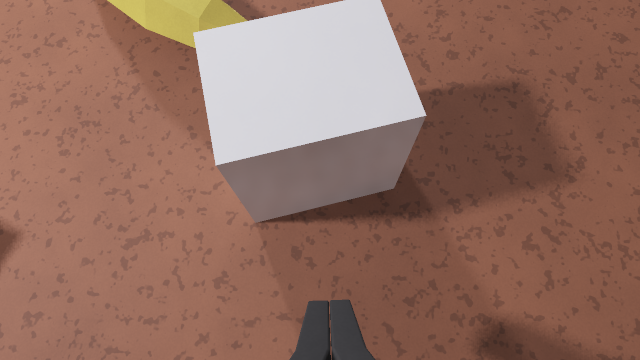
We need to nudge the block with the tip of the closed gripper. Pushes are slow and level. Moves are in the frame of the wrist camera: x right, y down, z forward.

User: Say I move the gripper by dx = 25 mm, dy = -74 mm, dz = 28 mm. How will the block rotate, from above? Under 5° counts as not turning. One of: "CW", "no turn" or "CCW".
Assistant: CCW

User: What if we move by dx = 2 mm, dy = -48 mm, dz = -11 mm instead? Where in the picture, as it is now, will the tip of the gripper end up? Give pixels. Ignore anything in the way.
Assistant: (341, 129)

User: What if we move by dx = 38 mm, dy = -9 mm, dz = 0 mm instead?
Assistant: (479, 284)

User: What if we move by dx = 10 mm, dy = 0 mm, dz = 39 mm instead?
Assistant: (354, 281)
